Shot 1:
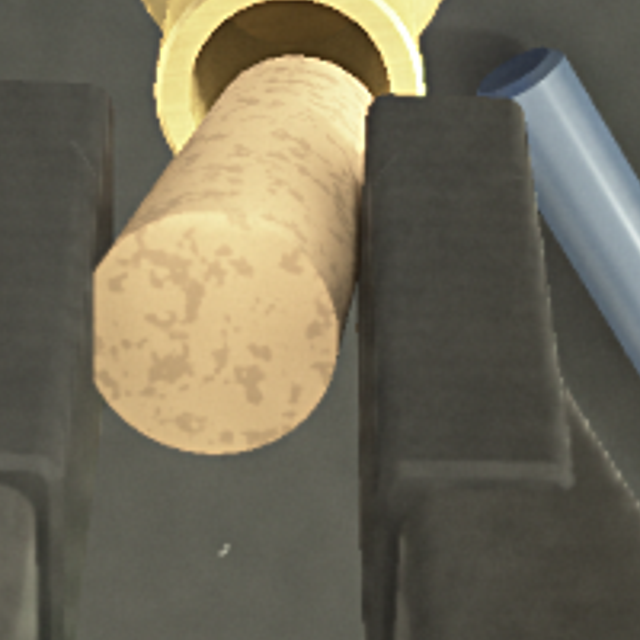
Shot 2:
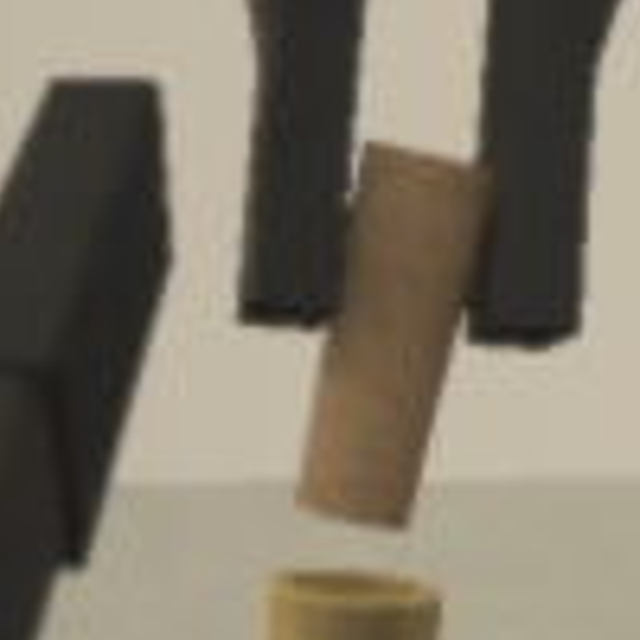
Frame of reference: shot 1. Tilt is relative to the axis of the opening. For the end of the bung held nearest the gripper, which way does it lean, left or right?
left
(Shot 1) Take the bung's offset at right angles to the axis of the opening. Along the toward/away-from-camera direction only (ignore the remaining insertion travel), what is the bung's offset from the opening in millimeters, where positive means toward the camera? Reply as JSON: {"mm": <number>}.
{"mm": -1.1}
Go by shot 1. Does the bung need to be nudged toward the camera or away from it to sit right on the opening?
Toward it
